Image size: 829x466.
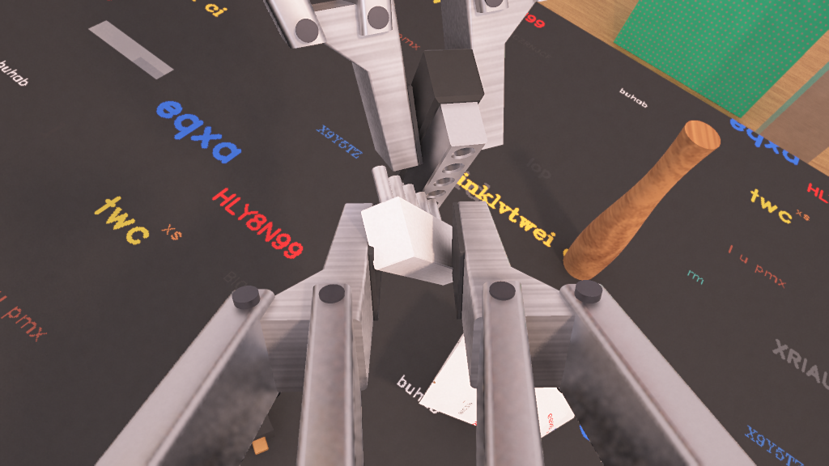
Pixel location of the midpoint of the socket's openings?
(444, 182)

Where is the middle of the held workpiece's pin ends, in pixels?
(407, 186)

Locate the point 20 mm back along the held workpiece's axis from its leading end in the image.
(428, 263)

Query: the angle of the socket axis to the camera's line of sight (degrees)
69 degrees

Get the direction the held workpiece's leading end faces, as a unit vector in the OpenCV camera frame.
[-0.25, -0.93, 0.27]

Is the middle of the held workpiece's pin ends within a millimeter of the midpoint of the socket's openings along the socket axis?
Yes

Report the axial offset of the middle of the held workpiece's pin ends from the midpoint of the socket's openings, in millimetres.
0.5 mm

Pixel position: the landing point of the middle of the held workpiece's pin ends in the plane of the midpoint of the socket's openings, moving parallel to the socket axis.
(406, 185)

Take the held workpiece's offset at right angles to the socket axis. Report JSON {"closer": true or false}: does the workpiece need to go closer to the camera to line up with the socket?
{"closer": false}

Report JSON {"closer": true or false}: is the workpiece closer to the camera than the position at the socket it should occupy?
{"closer": true}

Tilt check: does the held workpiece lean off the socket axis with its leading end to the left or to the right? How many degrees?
Left, 3 degrees

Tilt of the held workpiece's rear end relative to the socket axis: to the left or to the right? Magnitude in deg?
Right, 3 degrees

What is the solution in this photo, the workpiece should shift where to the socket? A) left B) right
B

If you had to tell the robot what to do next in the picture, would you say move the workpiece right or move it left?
I'd say move it right.

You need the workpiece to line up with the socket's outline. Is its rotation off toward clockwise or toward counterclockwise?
It's off toward counterclockwise.

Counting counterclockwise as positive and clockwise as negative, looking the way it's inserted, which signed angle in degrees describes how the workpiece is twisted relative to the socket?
36°

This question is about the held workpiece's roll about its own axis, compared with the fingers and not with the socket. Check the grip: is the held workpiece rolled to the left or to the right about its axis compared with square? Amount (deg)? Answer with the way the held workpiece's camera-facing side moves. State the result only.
Left, 23 degrees

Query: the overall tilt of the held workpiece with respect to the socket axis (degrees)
3 degrees
